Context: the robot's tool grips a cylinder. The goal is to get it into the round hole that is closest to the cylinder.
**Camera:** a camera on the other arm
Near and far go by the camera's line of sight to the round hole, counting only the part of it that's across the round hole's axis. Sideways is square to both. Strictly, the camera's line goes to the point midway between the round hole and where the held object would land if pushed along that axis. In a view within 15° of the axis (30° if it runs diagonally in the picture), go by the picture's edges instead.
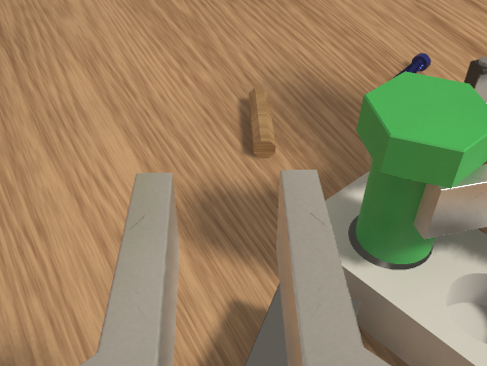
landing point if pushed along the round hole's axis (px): (392, 240)
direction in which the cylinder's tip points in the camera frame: [-0.03, 0.72, 0.69]
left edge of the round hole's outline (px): (349, 226)
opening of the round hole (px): (390, 238)
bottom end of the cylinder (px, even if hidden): (393, 238)
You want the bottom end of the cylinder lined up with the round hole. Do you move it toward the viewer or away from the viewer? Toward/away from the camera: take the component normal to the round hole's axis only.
away
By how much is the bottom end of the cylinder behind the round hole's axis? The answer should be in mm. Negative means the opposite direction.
-1
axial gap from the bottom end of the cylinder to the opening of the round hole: 1 mm
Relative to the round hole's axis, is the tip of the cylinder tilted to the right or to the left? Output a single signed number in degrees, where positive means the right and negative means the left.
0
